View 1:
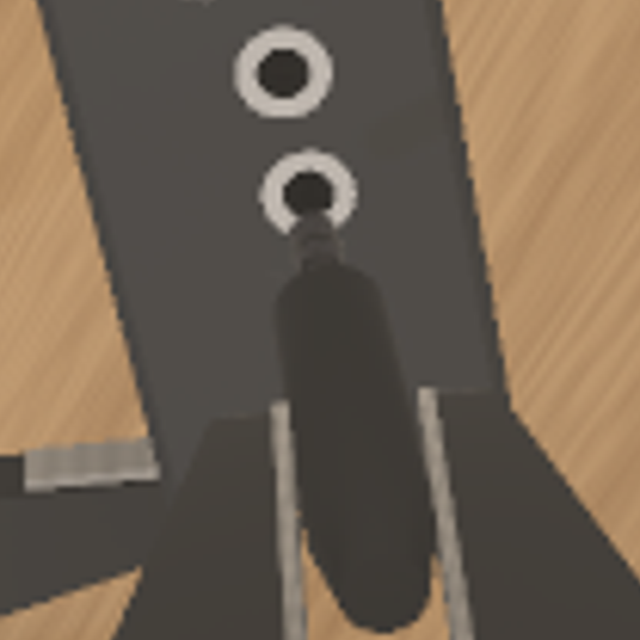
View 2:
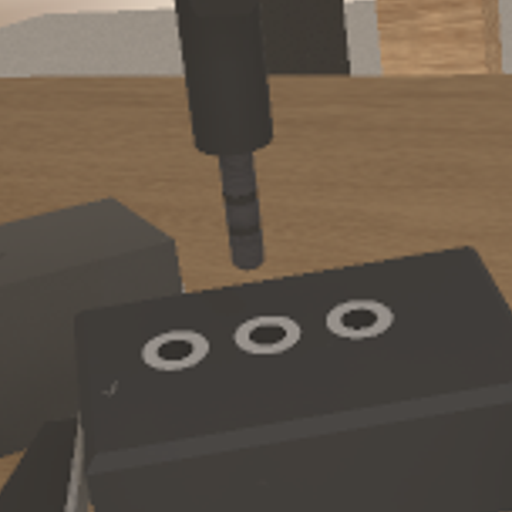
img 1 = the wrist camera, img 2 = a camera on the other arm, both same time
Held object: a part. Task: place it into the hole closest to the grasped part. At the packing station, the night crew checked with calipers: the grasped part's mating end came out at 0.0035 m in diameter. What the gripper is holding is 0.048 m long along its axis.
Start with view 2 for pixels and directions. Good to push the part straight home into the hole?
No. Swing the part's rear end 3° toward the viewer, pivoting on its tip. Move the part 1 mm to the right. Then slide it straight in.
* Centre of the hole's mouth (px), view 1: [308, 194]
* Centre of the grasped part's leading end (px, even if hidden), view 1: [313, 230]
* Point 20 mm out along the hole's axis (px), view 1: [319, 313]
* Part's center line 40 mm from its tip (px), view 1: [368, 516]
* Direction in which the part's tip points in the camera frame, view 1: [-0.04, -0.49, 0.87]
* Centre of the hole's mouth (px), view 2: [267, 334]
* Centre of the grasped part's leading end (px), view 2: [248, 264]
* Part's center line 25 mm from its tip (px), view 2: [220, 30]
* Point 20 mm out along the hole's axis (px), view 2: [248, 168]
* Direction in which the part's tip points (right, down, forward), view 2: [0.12, 0.83, 0.55]
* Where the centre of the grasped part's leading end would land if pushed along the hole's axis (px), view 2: [257, 335]
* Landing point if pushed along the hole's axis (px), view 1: [308, 181]
